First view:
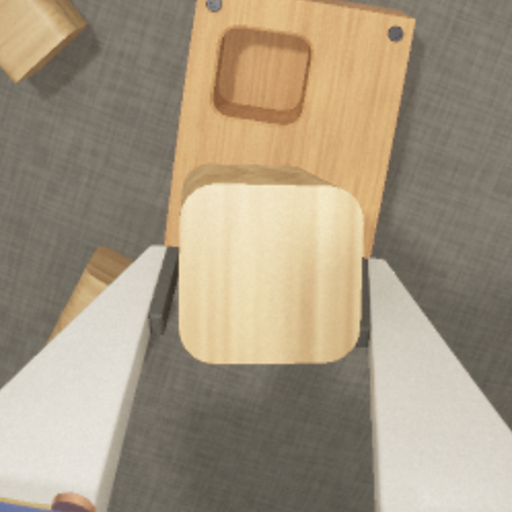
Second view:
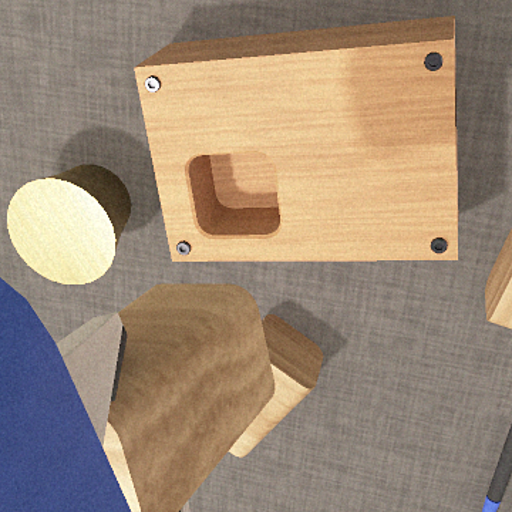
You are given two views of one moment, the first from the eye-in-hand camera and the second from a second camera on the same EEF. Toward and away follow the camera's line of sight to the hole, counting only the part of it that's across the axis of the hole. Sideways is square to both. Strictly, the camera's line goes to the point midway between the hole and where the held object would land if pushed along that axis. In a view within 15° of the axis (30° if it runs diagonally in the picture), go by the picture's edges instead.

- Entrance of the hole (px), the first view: (261, 77)
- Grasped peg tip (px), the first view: (248, 231)
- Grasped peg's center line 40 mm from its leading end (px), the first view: (266, 266)
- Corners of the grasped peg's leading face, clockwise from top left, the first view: (182, 162), (316, 166), (313, 296), (181, 295)
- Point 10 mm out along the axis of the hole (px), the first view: (260, 82)
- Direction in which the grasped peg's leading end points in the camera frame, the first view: [-0.20, 0.03, 0.98]
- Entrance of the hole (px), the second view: (233, 196)
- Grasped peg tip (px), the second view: (209, 343)
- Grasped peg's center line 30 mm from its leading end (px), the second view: (129, 419)
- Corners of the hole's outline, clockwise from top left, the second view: (184, 157), (271, 152), (281, 235), (198, 237)
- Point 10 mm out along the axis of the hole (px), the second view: (225, 209)
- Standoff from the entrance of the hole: 87.7 mm
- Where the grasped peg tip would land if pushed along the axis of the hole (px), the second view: (288, 188)
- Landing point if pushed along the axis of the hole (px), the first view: (259, 135)

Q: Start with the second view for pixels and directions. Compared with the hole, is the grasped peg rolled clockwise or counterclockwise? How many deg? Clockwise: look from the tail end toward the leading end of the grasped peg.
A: Counterclockwise, 6.5°

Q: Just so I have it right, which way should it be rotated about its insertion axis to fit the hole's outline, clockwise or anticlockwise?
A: Clockwise

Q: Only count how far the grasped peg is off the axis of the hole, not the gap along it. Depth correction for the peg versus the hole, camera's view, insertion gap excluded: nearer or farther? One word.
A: farther

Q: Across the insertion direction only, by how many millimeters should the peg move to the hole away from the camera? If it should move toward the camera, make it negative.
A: +12.3 mm

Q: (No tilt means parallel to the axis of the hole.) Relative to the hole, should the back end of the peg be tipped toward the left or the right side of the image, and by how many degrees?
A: Toward the right side, 13.1 degrees

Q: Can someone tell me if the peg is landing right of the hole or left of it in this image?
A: It's landing right of it.

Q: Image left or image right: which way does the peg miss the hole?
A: Image right

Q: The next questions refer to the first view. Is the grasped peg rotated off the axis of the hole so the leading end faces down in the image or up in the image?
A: Down

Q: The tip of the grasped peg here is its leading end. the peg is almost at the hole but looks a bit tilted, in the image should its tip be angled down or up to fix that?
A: its tip should be angled up.
